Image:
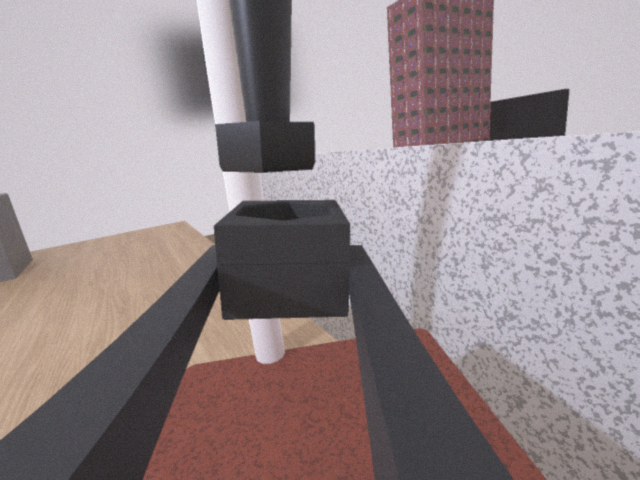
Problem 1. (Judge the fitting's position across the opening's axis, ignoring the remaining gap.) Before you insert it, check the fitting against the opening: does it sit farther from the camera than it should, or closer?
Farther
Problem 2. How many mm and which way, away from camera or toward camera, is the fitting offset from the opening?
3.6 mm away from the camera.
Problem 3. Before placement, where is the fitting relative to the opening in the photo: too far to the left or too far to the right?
It's too far to the left.
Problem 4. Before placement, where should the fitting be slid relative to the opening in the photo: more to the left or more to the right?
It should be slid more to the right.
